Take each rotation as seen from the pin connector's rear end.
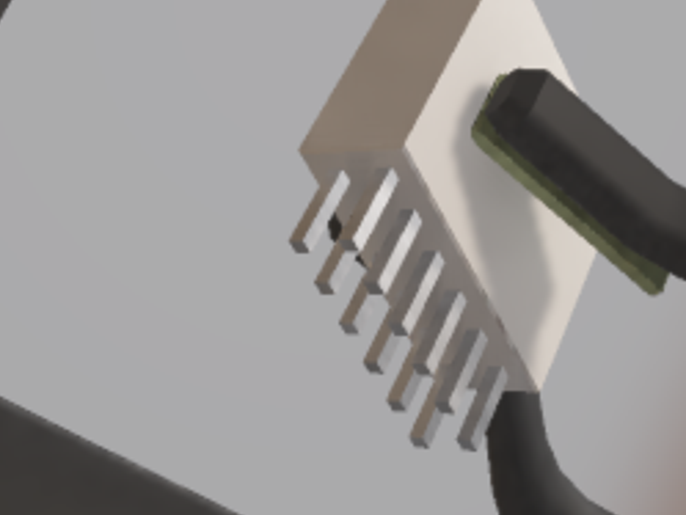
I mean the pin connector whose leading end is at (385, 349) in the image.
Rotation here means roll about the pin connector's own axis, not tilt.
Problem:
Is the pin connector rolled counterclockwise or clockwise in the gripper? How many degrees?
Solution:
27° counterclockwise
